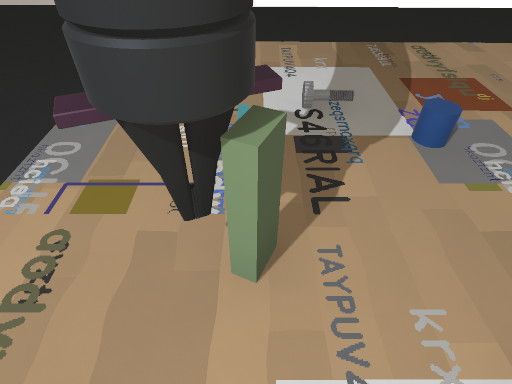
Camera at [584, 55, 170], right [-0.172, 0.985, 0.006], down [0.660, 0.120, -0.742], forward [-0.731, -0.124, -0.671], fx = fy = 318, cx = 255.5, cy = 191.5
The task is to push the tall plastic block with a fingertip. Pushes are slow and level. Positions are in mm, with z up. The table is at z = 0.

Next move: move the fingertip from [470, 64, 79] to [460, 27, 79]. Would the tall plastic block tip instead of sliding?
Yes
